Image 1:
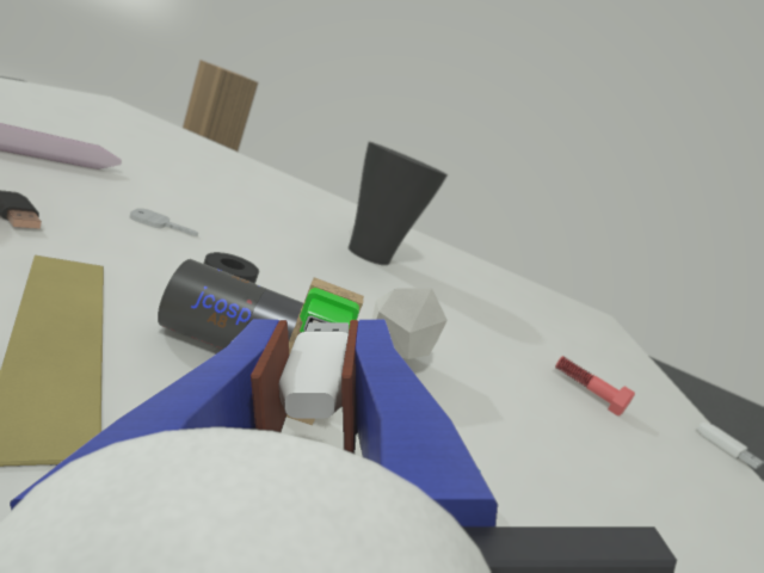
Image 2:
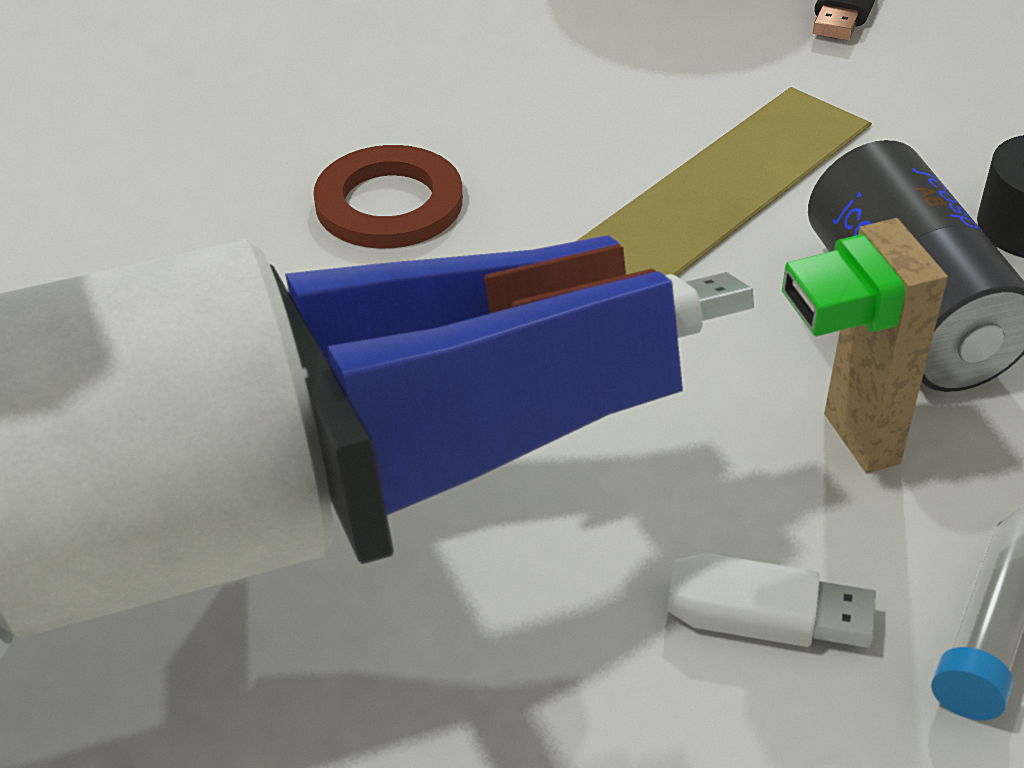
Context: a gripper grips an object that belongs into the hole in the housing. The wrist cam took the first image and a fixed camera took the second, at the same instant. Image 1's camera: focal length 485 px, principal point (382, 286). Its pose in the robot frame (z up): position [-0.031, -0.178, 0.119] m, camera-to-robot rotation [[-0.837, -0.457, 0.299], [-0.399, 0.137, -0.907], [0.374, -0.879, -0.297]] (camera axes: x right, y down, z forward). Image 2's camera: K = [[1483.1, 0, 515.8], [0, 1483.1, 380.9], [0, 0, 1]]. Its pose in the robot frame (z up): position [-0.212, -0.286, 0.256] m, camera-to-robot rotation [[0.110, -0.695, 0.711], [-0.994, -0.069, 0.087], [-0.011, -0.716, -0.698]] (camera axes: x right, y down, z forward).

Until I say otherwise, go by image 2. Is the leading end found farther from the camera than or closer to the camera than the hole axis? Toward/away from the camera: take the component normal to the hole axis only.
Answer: Closer
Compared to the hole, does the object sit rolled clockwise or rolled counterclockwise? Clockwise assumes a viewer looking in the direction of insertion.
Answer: Counterclockwise
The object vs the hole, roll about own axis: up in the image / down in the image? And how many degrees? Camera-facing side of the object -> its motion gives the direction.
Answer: 22° up
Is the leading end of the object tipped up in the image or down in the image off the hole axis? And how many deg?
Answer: 0°
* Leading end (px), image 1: (328, 329)
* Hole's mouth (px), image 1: (325, 329)
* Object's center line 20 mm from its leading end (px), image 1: (321, 359)
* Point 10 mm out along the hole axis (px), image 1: (321, 342)
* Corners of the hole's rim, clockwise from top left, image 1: (310, 316), (345, 329), (340, 342), (305, 330)
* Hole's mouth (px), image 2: (799, 299)
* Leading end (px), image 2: (740, 289)
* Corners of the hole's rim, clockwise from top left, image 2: (787, 271), (815, 309), (812, 327), (784, 290)
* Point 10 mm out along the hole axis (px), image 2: (756, 310)
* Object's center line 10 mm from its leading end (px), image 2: (695, 300)
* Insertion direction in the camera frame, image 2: [0.94, -0.24, 0.23]
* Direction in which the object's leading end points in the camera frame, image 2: [0.94, -0.24, 0.23]
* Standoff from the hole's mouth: 14.4 mm
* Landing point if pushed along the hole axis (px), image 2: (804, 274)
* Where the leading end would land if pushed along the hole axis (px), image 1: (333, 311)
